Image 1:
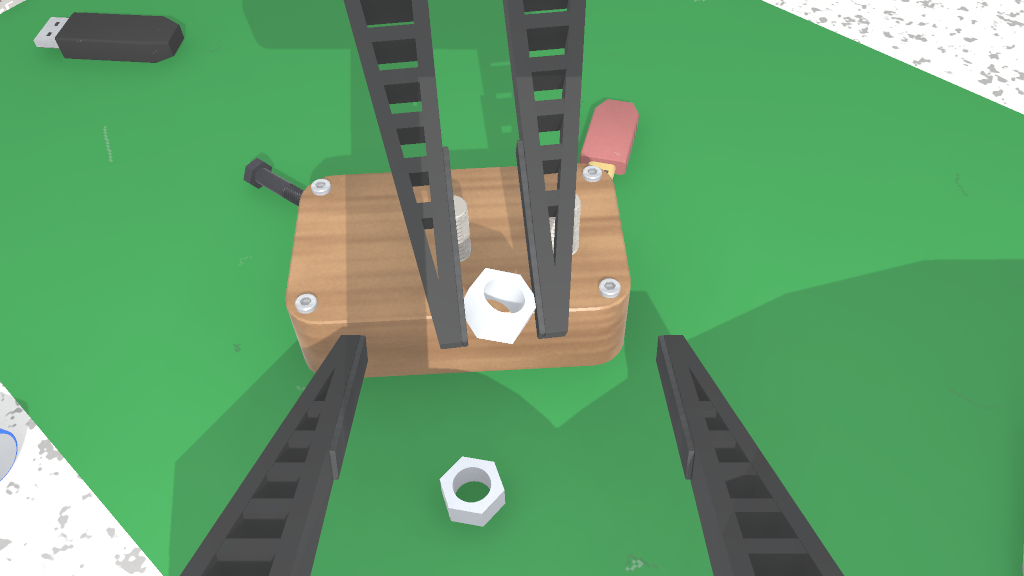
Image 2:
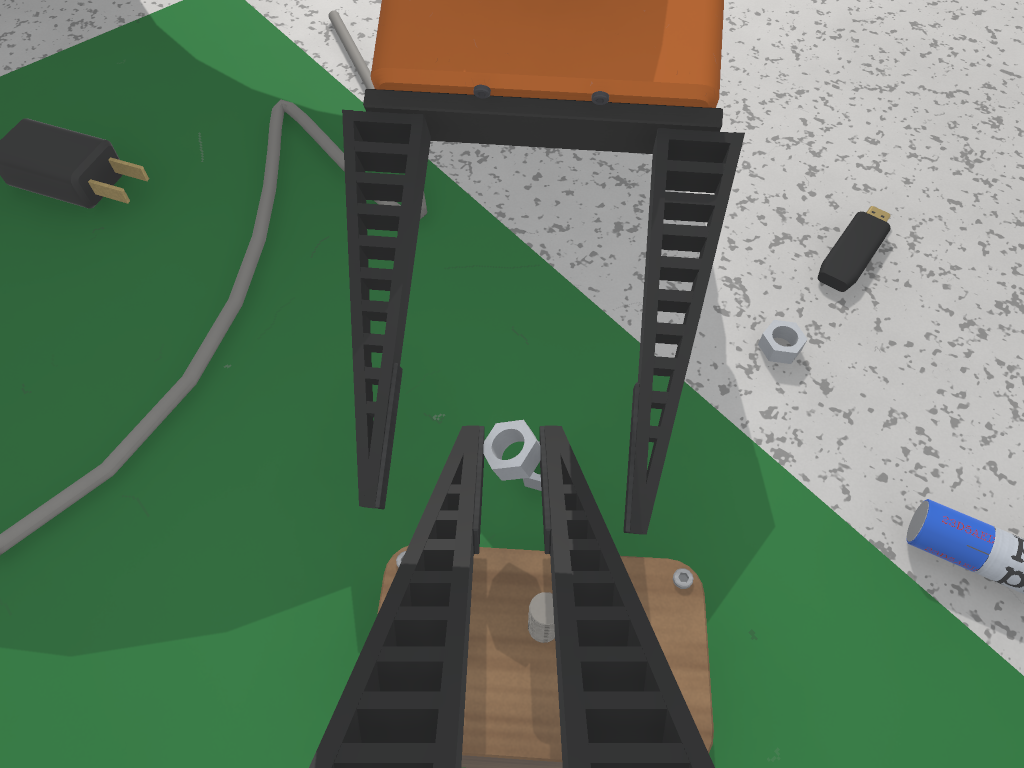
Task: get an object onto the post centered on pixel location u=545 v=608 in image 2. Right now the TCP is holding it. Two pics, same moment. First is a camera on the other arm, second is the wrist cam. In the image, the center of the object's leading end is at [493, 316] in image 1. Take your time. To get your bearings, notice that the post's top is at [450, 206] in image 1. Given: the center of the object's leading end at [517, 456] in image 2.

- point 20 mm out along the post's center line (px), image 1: [443, 140]
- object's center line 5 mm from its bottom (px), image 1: [501, 301]
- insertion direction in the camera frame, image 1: [0.02, 0.64, 0.77]
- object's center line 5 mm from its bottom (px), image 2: [510, 447]
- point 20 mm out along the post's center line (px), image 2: [549, 579]
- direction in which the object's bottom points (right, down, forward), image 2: [0.36, 0.52, 0.78]
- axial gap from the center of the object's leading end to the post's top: 0.0046 m
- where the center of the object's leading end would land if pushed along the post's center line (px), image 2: [517, 464]
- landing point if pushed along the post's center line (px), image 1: [494, 330]
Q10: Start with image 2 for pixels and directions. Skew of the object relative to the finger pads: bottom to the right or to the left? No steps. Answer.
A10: right
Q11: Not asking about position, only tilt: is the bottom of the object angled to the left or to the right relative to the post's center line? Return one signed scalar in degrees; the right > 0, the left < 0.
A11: +21
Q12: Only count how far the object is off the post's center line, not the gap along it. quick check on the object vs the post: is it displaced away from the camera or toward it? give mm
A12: away from the camera, 36.5 mm
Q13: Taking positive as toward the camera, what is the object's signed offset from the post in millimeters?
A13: -36.5 mm
